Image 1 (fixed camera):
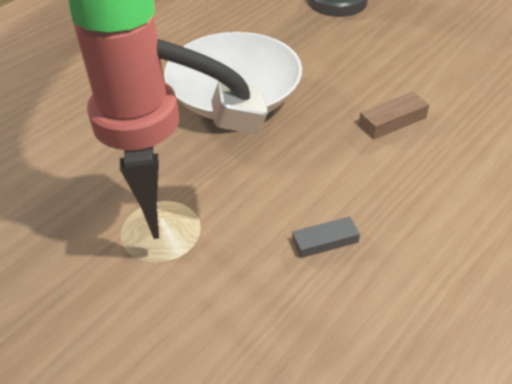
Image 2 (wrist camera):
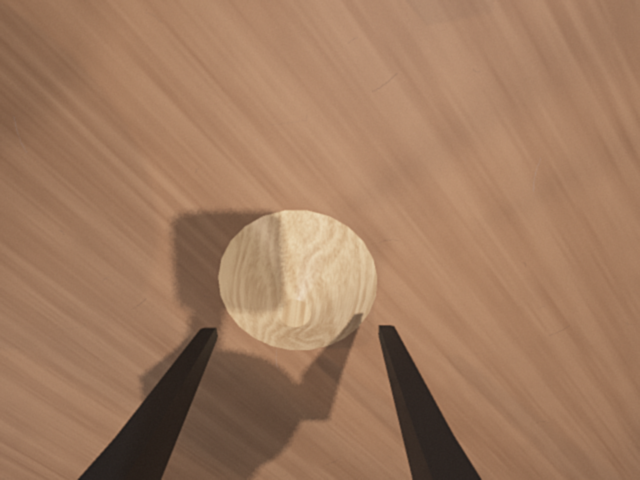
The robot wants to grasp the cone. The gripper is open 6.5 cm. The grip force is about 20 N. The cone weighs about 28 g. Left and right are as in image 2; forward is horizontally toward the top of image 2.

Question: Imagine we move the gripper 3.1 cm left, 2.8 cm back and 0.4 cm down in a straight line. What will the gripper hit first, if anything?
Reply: Nothing
